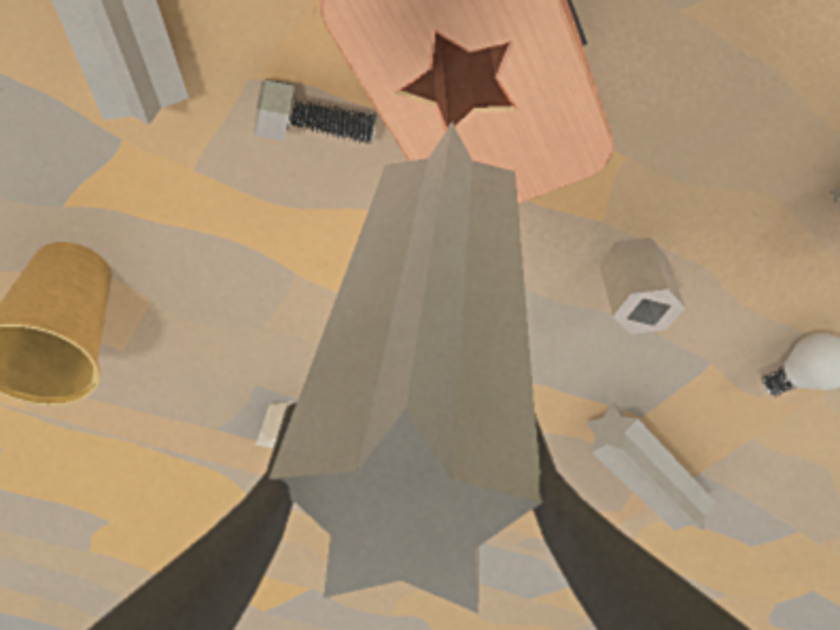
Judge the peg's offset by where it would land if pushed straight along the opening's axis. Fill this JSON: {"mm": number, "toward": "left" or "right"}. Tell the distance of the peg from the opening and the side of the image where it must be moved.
{"mm": 5.0, "toward": "right"}

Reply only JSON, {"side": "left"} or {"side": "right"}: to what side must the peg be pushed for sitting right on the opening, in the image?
{"side": "right"}

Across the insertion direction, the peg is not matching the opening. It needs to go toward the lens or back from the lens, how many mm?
Toward the lens, 4.5 mm.

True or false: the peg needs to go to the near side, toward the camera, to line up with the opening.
True

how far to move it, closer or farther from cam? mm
closer, 4.5 mm

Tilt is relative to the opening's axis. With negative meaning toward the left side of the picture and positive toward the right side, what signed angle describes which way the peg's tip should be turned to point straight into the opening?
-4°

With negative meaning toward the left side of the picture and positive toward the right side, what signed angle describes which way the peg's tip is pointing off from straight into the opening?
+4°

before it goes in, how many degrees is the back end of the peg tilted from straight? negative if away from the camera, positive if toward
+19°

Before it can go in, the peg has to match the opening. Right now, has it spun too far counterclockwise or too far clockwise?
clockwise

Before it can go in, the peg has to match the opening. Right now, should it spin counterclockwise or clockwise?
counterclockwise
